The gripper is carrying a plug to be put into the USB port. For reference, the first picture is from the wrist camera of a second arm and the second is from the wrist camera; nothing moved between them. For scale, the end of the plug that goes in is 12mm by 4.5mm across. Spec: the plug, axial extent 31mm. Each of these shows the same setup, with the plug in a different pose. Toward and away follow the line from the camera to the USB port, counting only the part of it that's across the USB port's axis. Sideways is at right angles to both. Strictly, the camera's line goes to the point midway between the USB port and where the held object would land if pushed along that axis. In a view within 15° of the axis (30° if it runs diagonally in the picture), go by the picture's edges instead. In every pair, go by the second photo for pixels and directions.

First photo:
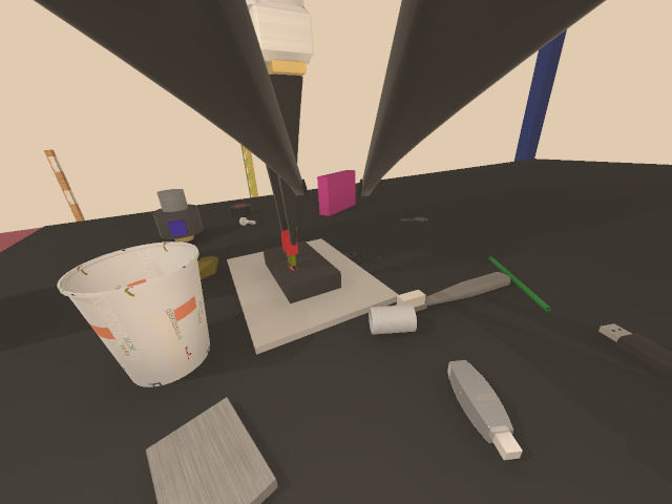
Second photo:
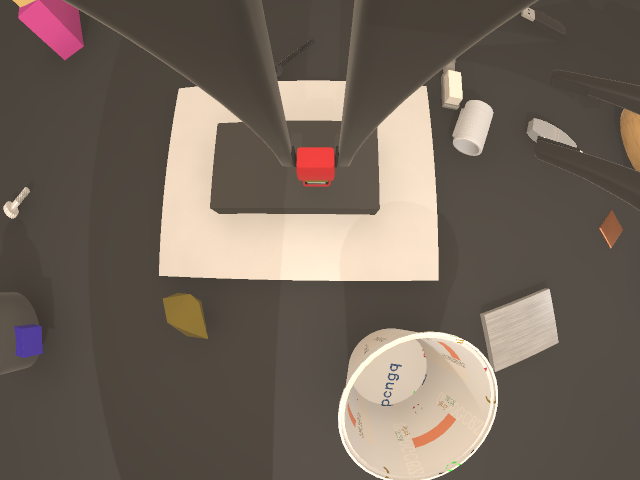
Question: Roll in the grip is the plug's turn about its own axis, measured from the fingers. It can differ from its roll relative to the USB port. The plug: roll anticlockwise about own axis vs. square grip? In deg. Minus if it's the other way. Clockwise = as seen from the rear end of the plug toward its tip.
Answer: 0
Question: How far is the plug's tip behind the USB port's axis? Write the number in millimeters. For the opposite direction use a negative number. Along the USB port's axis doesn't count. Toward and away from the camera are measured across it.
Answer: 0.0
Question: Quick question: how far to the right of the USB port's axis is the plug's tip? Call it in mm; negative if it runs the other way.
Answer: 0.0
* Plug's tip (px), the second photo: (316, 177)
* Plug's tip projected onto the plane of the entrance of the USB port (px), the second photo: (316, 179)
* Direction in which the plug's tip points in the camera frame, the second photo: [0.01, 0.11, 0.99]

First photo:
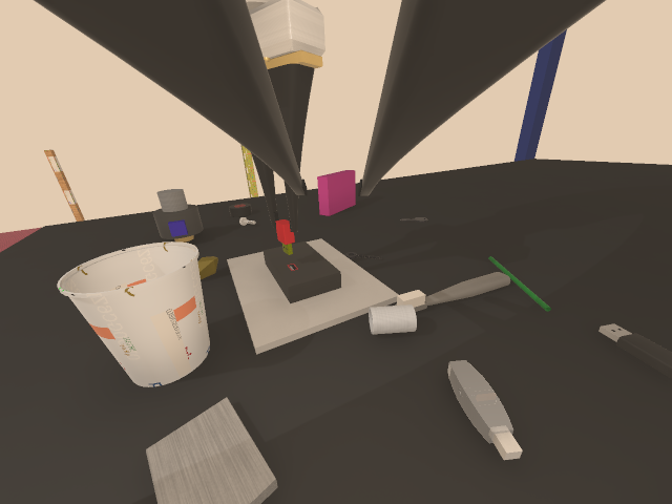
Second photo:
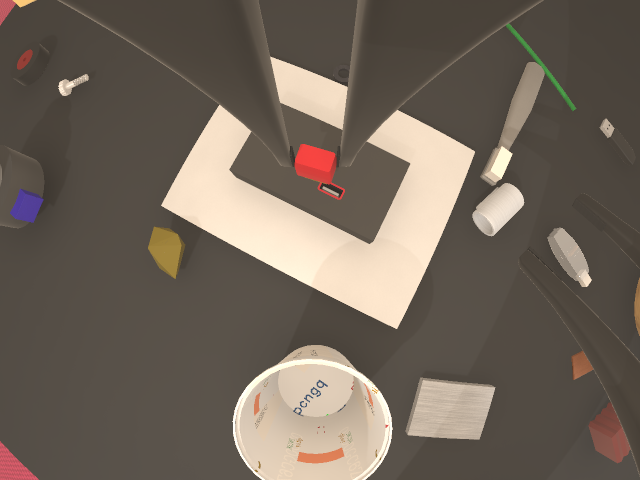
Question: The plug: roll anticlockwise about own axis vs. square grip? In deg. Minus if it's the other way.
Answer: -17
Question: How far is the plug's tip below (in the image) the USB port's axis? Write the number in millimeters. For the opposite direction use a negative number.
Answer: -3.5
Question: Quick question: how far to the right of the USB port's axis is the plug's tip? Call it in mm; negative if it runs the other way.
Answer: -7.6
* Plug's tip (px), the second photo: (317, 177)
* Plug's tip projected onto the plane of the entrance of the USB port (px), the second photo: (317, 183)
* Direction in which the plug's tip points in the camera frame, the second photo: [0.02, 0.09, 1.00]

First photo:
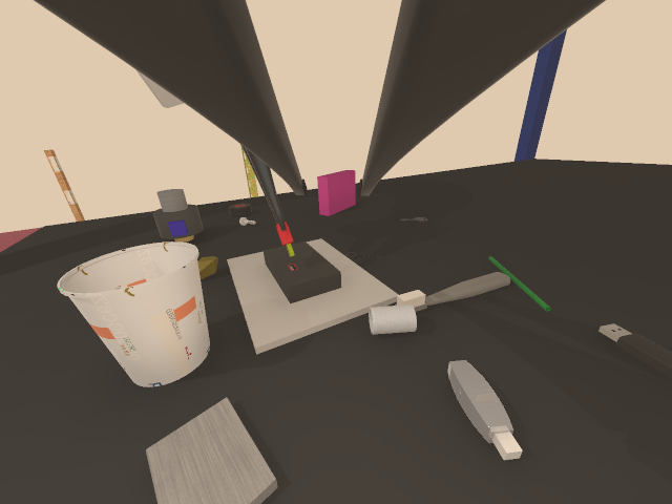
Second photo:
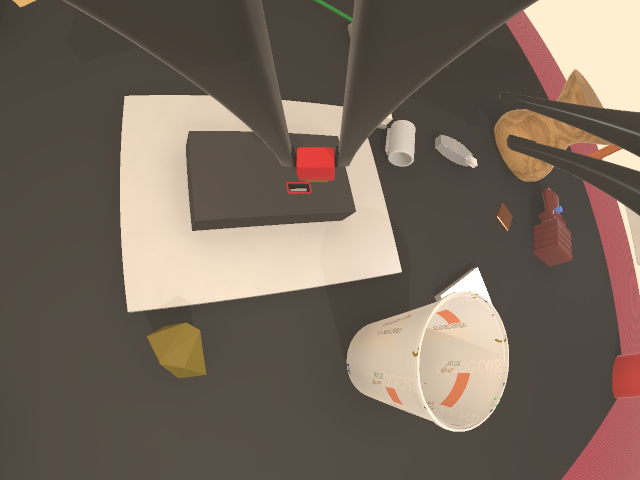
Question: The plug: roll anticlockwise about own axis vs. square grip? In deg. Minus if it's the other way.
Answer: 0
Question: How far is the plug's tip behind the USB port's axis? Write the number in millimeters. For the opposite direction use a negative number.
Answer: 3.4
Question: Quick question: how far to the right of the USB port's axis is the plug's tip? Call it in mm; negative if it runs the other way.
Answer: 2.9
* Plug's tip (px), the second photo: (316, 177)
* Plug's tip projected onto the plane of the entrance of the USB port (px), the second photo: (306, 187)
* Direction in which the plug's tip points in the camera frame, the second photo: [0.01, 0.11, 0.99]
